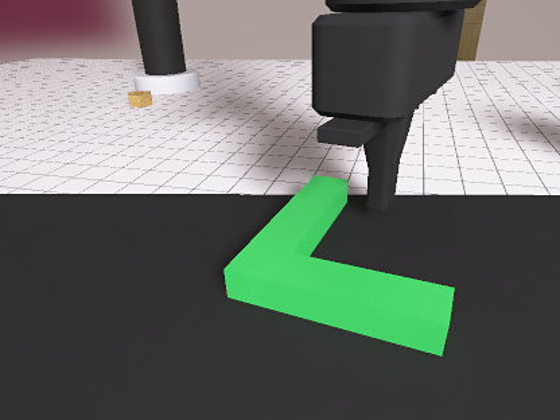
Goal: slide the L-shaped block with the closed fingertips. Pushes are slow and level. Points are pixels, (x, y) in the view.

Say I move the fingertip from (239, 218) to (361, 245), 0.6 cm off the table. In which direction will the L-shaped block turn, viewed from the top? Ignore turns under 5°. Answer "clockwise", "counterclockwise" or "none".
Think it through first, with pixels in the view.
In the view, it goes mostly right.
The center of mass is at (317, 251).
The push's line passes above the center of mass.
Pushing right, above the center of mass, turns it clockwise.
Answer: clockwise
